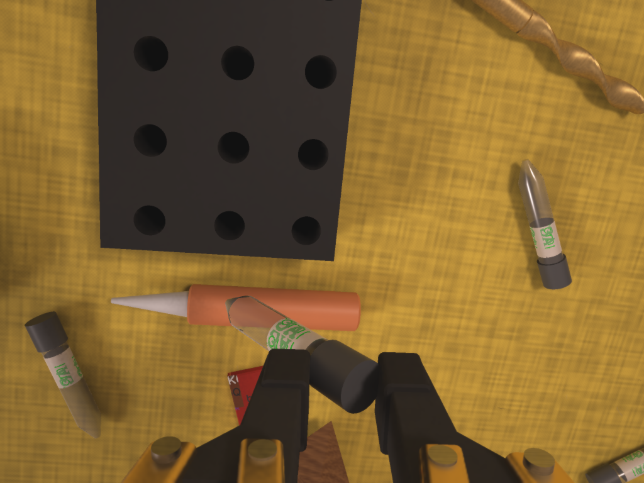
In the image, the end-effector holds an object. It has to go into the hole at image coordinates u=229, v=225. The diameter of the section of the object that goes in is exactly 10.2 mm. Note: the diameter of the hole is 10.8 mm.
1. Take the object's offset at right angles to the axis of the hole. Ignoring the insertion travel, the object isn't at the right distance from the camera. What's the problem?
It's too far from the camera.
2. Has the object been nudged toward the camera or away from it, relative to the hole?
Away from it
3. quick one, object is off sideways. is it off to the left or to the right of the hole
to the right
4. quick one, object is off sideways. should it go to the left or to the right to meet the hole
to the left
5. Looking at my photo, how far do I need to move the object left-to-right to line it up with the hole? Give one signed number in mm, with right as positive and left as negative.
-5 mm
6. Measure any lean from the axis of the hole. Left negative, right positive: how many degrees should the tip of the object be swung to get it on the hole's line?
30.9°
